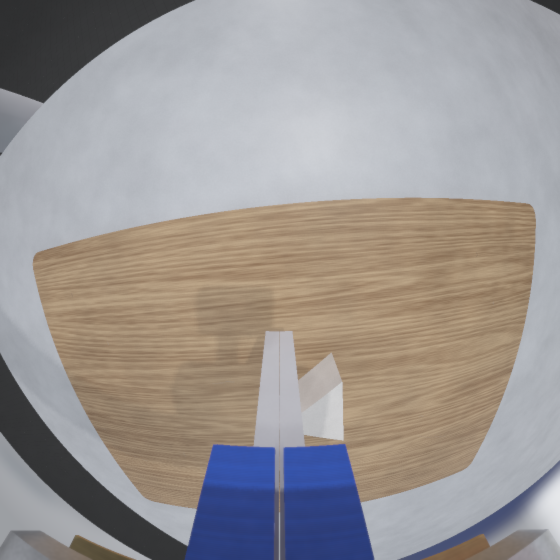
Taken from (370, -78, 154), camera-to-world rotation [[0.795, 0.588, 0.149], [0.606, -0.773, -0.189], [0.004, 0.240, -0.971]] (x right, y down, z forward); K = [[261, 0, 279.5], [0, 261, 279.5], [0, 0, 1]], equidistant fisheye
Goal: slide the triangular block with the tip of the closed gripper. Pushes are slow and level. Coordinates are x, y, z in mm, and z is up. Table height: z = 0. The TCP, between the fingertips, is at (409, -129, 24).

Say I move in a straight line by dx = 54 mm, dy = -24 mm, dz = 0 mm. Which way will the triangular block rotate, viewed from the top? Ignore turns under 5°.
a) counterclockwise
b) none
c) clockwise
c
